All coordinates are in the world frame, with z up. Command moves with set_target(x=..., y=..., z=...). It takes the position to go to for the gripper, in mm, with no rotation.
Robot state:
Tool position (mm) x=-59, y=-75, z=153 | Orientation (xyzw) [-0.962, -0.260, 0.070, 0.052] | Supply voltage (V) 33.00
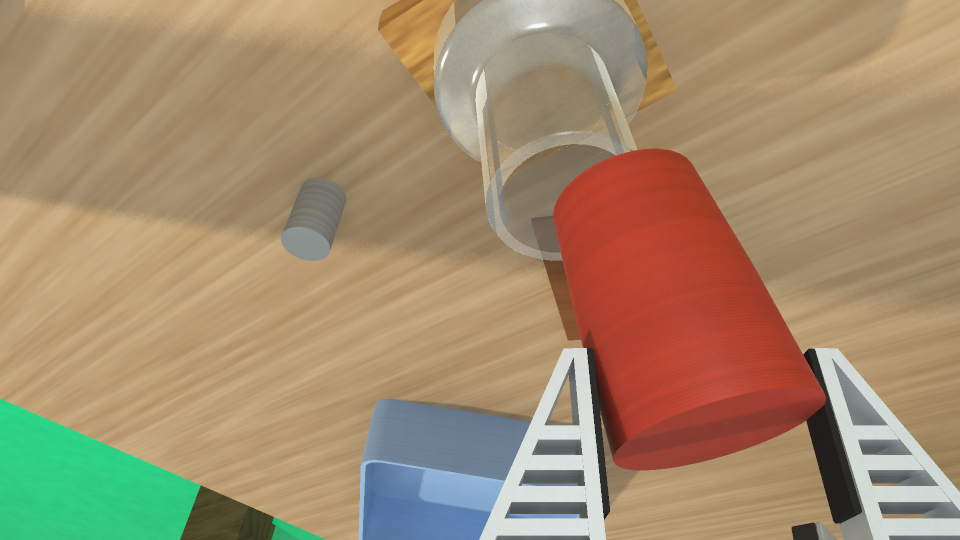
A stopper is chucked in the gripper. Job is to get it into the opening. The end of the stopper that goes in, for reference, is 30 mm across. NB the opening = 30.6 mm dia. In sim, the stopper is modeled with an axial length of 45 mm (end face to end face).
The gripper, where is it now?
x=-59, y=-75, z=153

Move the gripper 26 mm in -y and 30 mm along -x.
set_target(x=-89, y=-101, z=153)
